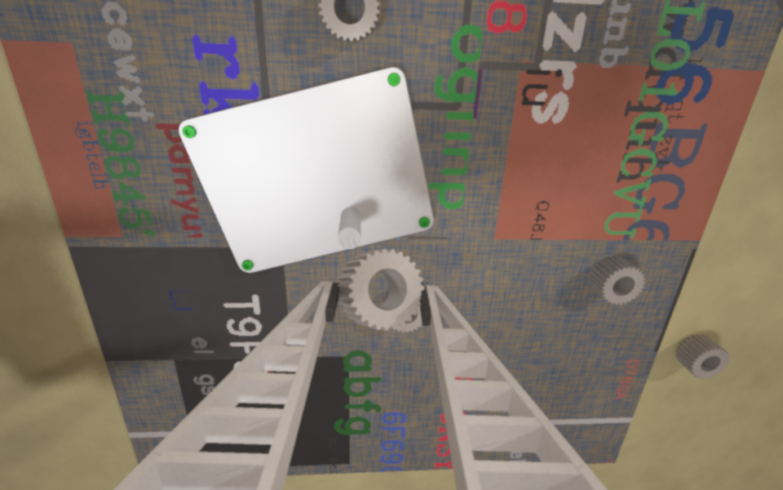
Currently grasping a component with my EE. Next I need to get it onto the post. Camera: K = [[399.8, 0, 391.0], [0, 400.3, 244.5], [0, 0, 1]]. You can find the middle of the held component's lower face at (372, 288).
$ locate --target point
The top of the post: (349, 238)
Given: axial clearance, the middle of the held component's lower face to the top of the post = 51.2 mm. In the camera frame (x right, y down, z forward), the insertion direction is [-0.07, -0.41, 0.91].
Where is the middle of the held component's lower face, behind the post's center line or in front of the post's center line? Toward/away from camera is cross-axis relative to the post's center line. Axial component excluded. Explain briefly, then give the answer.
Leading end at (372, 288), post at (349, 238)
Gap along the axis ≈ 51.2 mm
Pushed straight on, it lands at (369, 232)
Its miss has a component of 6.5 px toward the viewer
Scale that way ≈ 1.99 px/mm
Offset = 6.5 / 1.99 = 3.3 mm
Final answer: in front
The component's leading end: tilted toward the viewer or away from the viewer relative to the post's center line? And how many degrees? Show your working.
Leading end at (372, 288)
10 mm back along its center line: (382, 289)
If it were straight, that would be at (372, 304)
The difference has a component of 12.7 px toward the viewer
At about 2.66 px/mm, that's 12.7 / 2.66 = 4.8 mm
Its tail end leans asin(4.8 / 10) = 29° that way, so its leading end points away from the viewer
Final answer: 29 deg away
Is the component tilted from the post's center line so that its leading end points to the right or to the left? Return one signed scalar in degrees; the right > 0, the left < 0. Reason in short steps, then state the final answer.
Leading end at (372, 288)
10 mm back along its center line: (382, 289)
If it were straight, that would be at (372, 304)
The difference has a component of 9.3 px to the right
At about 3.09 px/mm, that's 9.3 / 3.09 = 3.0 mm
Its tail end leans asin(3.0 / 10) = 17° that way, so its leading end points to the left
Final answer: -17
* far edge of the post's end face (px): (349, 249)
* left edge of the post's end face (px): (337, 238)
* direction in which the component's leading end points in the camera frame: [-0.38, 0.09, 0.92]
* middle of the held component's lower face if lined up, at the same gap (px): (345, 296)
